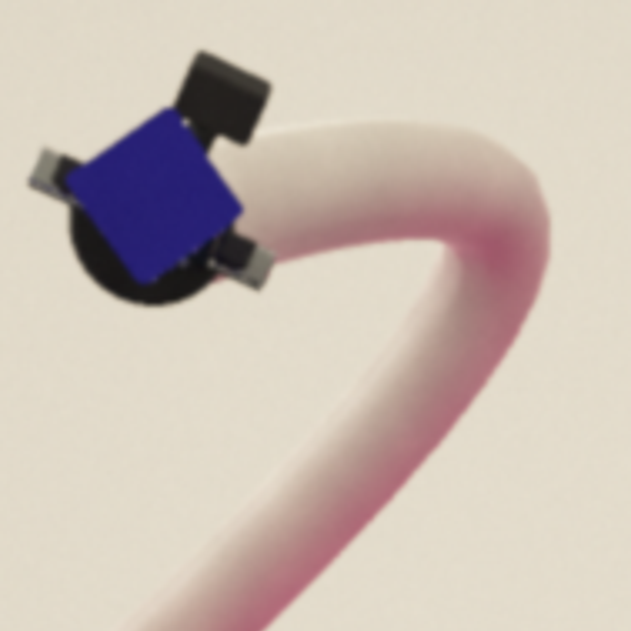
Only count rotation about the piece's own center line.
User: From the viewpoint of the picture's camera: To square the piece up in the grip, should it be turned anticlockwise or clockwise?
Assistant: Anticlockwise
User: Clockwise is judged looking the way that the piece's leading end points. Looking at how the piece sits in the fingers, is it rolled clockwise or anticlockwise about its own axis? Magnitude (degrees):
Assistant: 30° anticlockwise
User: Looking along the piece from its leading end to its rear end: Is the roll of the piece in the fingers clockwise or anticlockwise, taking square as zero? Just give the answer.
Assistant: Clockwise
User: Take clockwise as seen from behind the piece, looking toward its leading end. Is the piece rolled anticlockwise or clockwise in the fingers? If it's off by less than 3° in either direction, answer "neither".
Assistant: Anticlockwise
